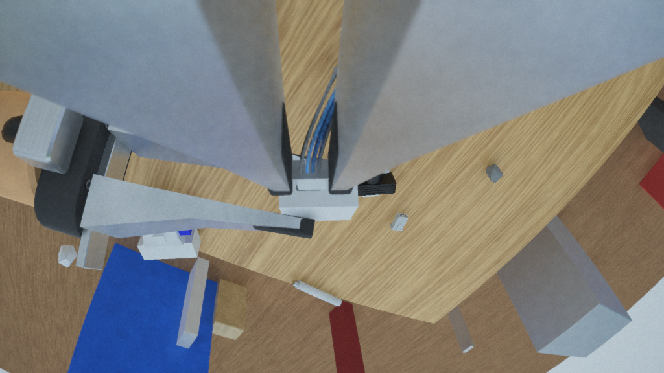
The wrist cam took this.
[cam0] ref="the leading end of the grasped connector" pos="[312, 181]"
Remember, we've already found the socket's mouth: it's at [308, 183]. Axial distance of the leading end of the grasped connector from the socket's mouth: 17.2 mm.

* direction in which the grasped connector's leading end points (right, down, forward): [-0.01, 0.25, 0.97]
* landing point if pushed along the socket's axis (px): [312, 192]
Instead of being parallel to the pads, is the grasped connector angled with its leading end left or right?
right
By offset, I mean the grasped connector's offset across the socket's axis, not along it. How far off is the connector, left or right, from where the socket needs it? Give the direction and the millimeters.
2 mm right
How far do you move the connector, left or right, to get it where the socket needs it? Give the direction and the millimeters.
2 mm left
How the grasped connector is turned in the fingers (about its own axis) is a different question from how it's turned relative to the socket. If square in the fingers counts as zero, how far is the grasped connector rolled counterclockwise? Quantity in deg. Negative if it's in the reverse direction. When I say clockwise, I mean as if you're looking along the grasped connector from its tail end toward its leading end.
0.0
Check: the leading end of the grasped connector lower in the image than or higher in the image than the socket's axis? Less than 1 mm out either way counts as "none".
lower
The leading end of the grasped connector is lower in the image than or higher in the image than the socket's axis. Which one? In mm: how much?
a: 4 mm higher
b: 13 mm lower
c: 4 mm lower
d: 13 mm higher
c
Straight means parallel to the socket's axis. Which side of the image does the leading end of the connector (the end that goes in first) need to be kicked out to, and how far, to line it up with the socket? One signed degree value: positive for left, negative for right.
2.6°
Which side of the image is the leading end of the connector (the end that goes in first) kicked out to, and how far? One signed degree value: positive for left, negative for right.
-2.6°
